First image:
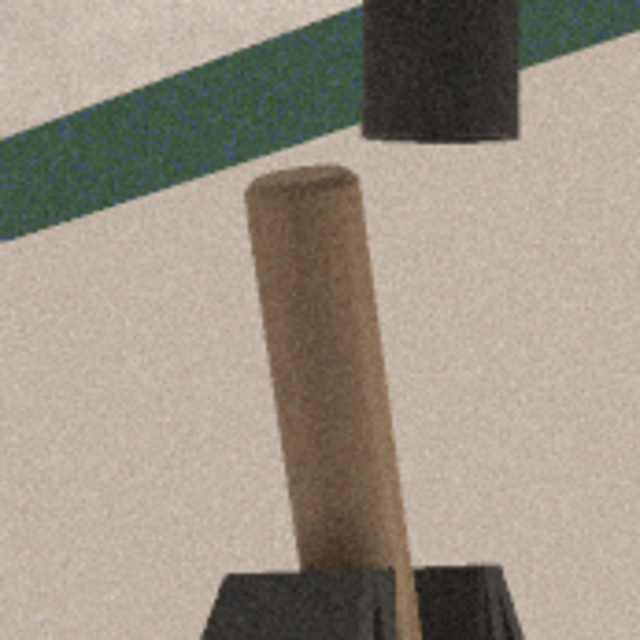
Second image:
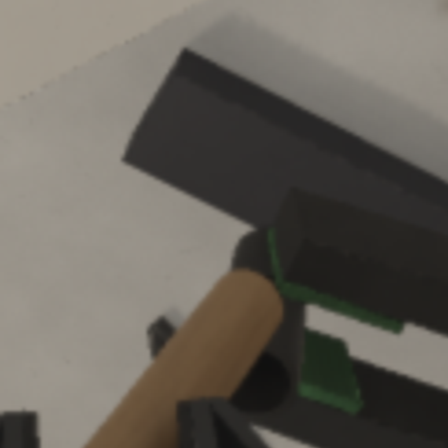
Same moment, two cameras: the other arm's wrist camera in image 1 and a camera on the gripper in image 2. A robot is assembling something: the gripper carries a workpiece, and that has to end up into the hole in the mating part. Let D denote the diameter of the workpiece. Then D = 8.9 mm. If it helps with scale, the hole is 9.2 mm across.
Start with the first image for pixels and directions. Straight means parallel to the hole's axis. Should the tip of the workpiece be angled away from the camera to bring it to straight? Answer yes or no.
yes

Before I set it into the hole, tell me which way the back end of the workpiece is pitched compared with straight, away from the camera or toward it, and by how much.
Away from the camera by 13°

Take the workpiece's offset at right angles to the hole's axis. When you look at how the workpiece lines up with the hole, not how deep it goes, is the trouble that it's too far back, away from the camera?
Yes

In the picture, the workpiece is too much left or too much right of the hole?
Too much left

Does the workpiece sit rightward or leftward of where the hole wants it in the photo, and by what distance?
Leftward, 10.5 mm

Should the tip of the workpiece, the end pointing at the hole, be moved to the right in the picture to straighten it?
Yes
